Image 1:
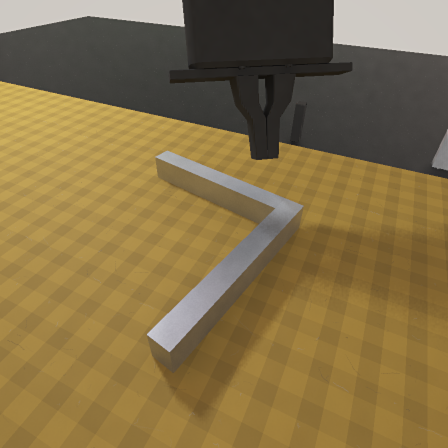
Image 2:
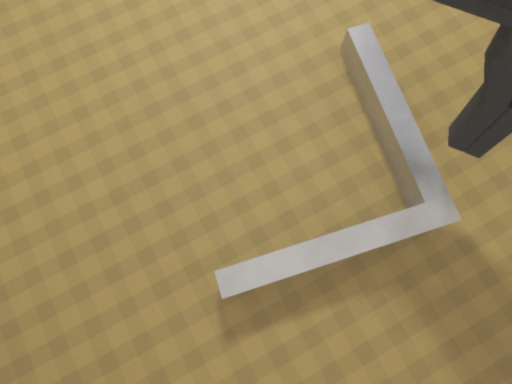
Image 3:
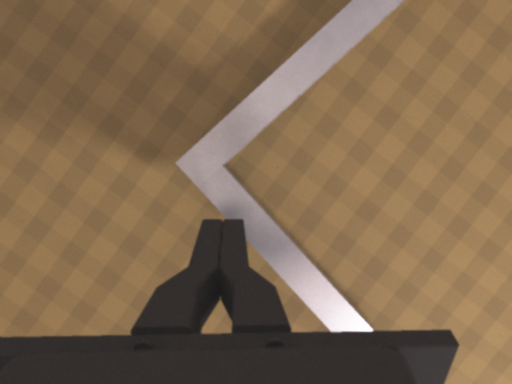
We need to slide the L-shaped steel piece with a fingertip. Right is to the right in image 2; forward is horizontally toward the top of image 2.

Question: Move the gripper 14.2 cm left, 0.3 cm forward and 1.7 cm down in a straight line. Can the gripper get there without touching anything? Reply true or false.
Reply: true
